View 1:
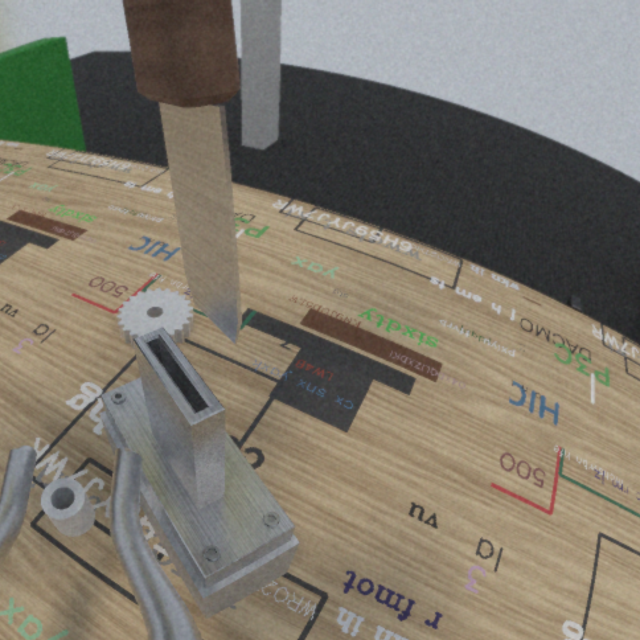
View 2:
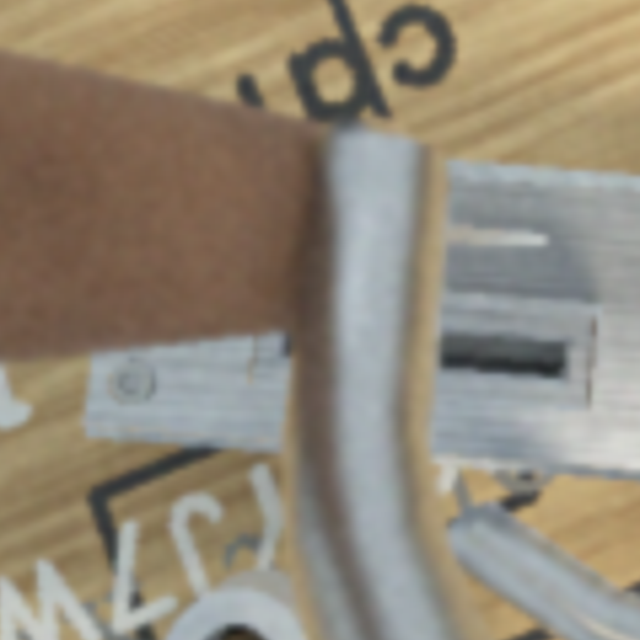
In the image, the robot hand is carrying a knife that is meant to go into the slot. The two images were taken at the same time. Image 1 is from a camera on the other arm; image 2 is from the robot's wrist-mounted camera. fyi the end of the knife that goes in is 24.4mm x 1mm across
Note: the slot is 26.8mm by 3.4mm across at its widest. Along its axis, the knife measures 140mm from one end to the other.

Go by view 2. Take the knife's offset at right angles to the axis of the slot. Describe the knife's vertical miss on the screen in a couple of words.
Too far up
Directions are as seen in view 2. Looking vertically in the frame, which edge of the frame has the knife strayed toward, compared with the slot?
The top edge
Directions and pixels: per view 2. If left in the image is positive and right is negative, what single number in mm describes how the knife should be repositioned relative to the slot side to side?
+1 mm
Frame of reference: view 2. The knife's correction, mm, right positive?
-1 mm
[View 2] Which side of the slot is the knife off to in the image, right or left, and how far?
Right, 1 mm
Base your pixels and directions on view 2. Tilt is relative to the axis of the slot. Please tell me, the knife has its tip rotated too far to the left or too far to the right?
Too far to the right.
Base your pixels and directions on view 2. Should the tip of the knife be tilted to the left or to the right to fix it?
The tip should be tilted to the left.
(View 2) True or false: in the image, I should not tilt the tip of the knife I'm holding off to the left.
False
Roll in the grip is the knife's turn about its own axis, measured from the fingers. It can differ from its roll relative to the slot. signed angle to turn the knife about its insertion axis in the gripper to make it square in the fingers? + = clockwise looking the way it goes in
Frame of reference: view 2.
-5°
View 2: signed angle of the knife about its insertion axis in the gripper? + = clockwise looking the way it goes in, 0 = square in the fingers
+5°
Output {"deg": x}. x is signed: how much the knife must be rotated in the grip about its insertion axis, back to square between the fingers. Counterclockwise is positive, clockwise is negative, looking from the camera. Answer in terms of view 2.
{"deg": 5}
